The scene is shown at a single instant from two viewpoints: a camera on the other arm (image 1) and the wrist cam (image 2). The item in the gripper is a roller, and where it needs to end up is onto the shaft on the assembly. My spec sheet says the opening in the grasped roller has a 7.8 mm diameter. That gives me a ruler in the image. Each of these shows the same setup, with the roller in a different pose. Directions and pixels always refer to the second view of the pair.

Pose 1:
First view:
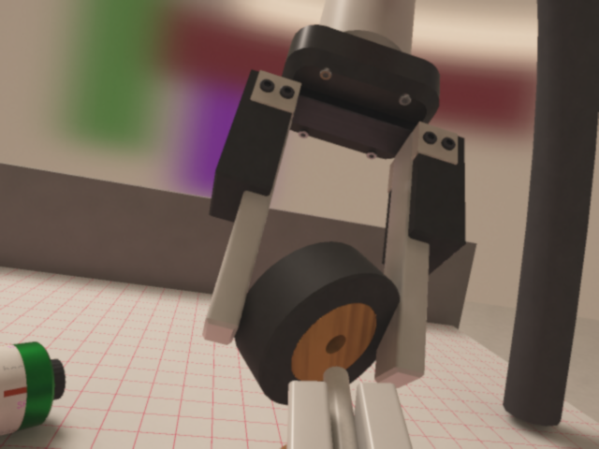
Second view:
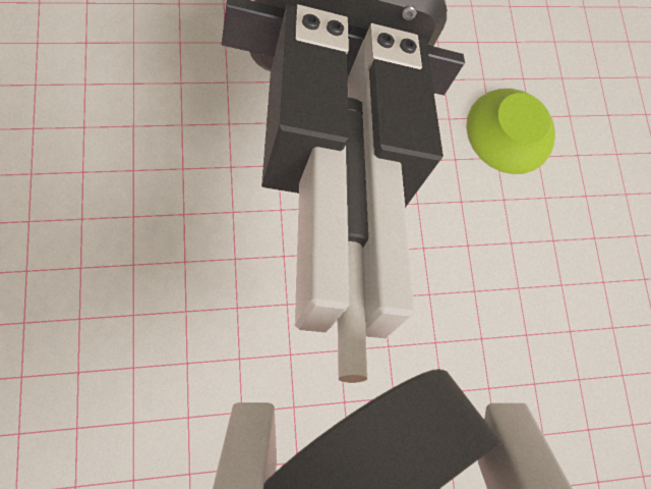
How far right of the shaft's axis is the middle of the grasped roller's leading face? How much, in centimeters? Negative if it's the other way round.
-0.06
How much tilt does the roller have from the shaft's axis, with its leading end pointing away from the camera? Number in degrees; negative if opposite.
0
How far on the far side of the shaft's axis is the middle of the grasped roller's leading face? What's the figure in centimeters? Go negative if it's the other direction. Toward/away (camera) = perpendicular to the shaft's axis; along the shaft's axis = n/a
-0.13
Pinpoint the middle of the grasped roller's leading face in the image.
[351, 438]
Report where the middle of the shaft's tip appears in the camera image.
[352, 379]
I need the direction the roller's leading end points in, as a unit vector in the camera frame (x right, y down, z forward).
[-0.53, -0.72, 0.45]

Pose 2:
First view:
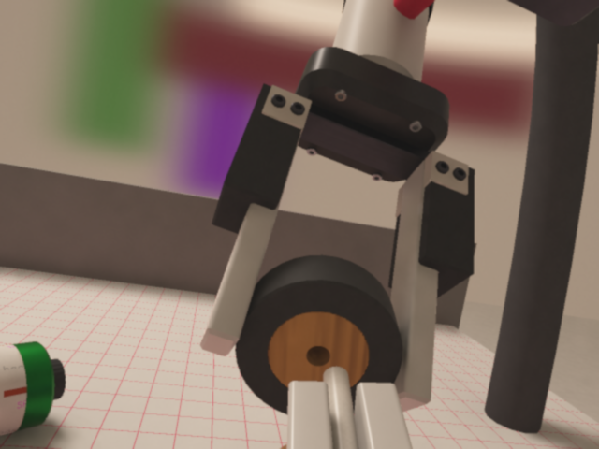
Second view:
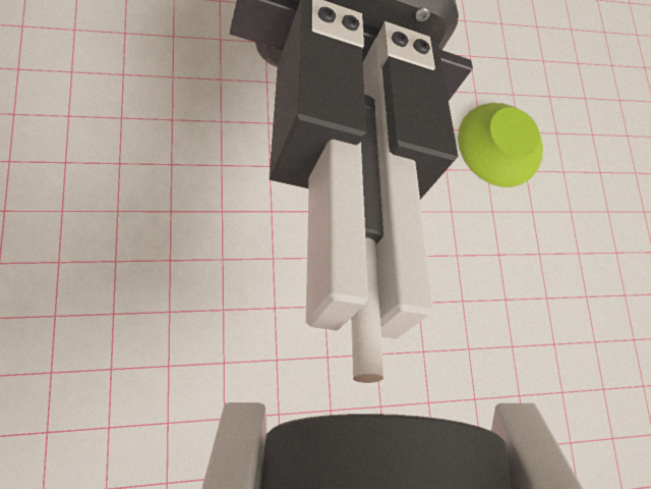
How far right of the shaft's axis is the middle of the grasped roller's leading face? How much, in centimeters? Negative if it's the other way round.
0.27
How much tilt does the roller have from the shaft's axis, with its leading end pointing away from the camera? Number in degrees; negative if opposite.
0
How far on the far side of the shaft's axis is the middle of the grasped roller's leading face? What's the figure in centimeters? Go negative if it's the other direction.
0.46
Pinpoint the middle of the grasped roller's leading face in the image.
[382, 440]
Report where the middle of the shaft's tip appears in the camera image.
[368, 378]
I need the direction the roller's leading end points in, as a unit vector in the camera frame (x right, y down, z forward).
[0.05, -0.85, 0.52]

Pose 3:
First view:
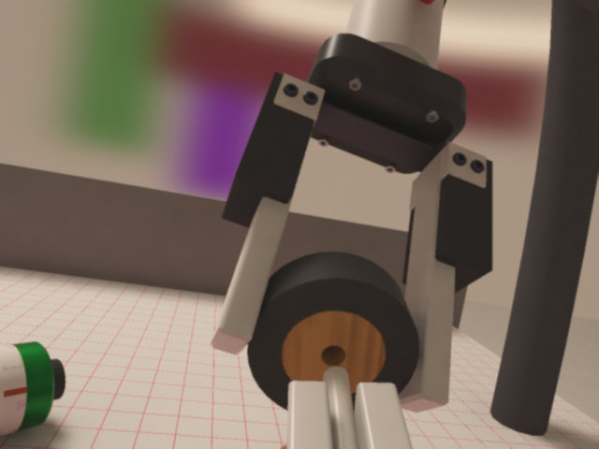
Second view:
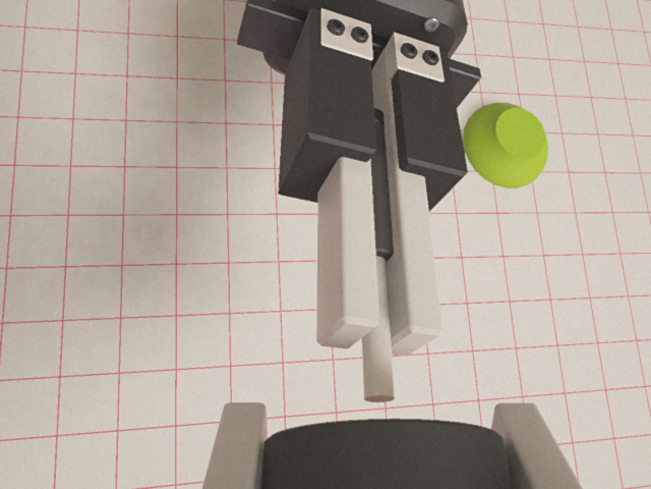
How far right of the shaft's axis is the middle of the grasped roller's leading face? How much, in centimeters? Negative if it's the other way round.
0.00
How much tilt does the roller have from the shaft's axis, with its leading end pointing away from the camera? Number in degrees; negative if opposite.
0
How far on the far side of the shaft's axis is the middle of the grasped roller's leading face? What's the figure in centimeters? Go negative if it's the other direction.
0.00
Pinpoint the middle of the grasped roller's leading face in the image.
[381, 441]
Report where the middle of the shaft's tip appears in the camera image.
[379, 399]
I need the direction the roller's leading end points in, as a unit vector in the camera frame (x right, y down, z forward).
[0.00, -0.87, 0.50]

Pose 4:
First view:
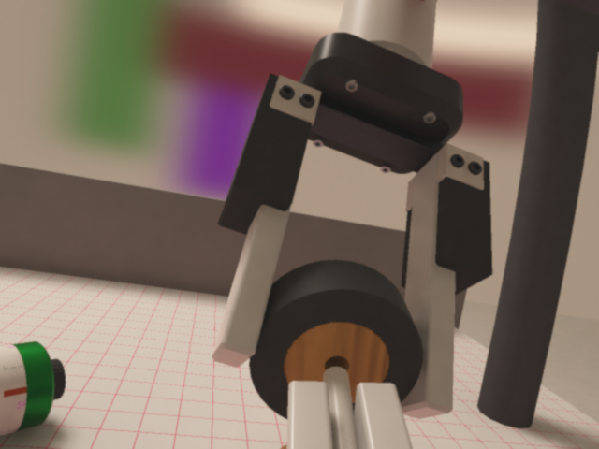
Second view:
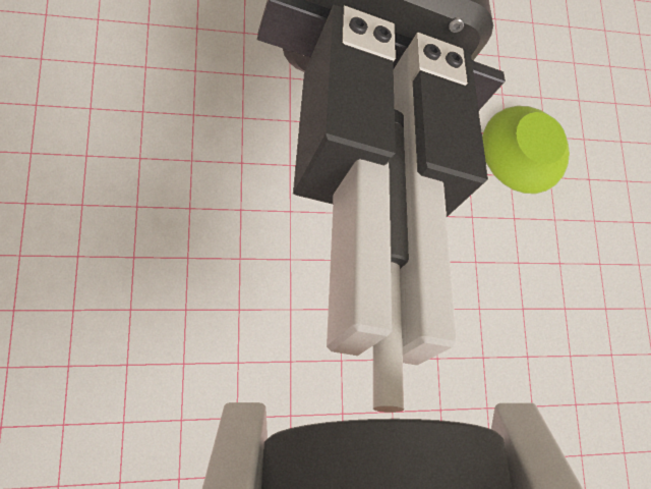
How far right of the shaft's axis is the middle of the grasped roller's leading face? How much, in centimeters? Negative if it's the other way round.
-0.17
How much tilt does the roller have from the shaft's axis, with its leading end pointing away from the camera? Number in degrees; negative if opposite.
0
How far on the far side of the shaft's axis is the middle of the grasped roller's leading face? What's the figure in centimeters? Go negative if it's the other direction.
0.12
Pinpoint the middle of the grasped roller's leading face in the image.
[381, 441]
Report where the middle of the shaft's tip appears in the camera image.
[388, 409]
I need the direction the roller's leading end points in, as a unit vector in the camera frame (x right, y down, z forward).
[0.00, -0.87, 0.50]

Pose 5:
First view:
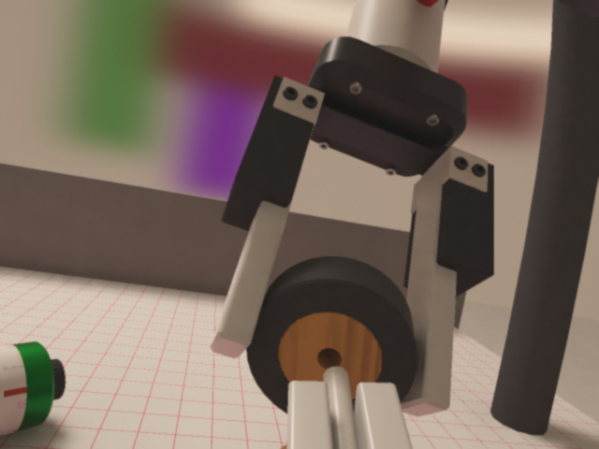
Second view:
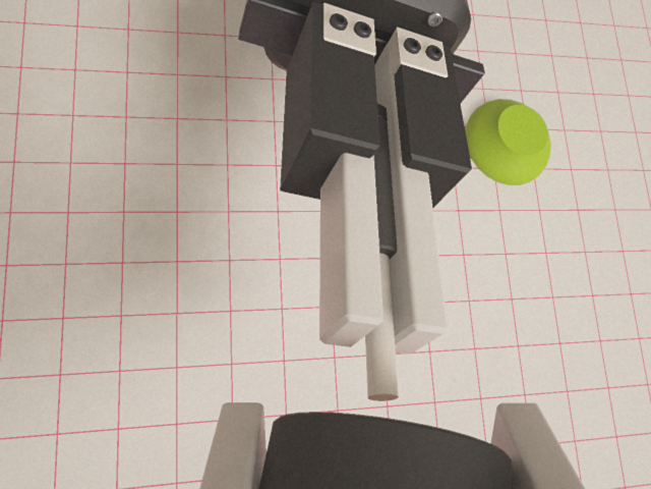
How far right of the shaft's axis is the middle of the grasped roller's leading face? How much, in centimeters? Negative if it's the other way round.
0.05
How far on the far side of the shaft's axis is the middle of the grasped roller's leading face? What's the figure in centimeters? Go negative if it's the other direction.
0.16
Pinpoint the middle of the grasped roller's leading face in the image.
[387, 441]
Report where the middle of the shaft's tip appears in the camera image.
[382, 397]
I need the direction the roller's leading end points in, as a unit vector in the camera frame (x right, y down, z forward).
[0.16, -0.86, 0.48]
